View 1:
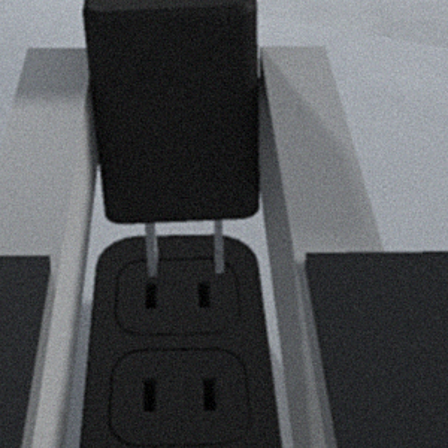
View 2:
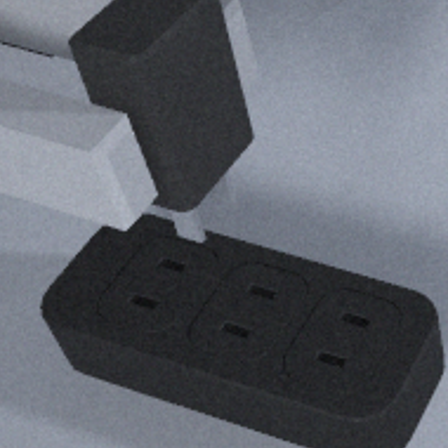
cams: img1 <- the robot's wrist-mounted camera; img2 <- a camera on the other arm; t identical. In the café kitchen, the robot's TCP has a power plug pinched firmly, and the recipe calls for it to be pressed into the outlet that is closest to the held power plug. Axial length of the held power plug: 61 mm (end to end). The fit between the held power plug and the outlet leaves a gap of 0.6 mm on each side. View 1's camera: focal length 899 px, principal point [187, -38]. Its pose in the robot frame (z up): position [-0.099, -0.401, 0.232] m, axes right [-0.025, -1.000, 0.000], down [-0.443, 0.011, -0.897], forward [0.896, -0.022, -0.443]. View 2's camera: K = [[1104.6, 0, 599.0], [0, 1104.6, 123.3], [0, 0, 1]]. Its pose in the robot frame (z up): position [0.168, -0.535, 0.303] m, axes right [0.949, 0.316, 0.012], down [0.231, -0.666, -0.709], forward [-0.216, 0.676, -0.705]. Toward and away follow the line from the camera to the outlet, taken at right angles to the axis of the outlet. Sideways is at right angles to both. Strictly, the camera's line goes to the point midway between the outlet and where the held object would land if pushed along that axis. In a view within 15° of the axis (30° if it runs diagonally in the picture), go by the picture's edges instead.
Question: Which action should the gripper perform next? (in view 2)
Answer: Move the power plug 1.6 mm to the right and 0.6 mm further from the camera. Then guide it straight in.
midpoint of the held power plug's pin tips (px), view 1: [186, 263]
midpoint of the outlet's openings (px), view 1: [179, 394]
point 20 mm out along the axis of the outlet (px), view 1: [178, 326]
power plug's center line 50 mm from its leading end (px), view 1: [172, 40]
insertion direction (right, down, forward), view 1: [0.00, 0.90, 0.44]
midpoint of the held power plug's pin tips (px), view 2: [208, 219]
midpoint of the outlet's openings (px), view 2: [248, 309]
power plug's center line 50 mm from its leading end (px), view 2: [156, 52]
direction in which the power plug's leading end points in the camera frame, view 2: [-0.03, 0.74, 0.67]
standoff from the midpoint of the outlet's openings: 37.7 mm
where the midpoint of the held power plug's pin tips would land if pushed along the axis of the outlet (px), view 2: [243, 313]
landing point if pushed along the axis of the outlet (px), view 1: [186, 397]
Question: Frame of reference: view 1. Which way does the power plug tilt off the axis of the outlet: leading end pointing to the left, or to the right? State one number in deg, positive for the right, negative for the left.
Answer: 3
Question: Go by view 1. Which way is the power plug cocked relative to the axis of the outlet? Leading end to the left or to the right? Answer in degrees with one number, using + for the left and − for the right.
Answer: -3
